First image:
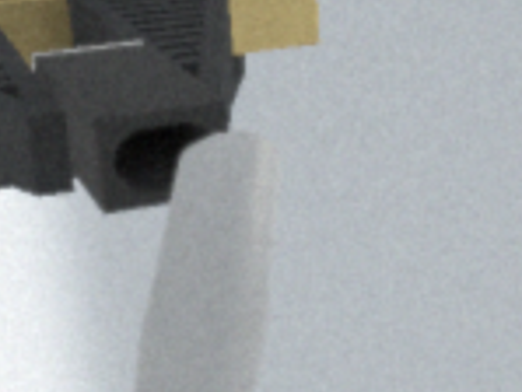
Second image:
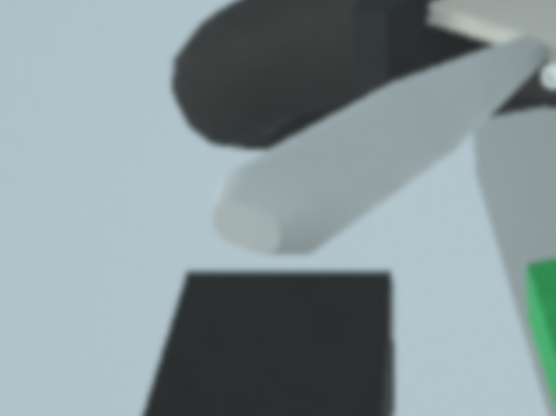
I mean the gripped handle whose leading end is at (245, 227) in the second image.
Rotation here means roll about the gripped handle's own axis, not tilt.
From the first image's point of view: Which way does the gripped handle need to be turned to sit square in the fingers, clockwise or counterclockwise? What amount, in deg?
Clockwise, 11°
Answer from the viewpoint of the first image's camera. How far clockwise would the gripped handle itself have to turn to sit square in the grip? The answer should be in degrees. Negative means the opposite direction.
11
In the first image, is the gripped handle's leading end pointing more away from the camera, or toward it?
Away
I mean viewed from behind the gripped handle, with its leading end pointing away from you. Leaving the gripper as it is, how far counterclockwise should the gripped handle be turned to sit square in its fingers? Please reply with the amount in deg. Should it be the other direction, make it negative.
-11
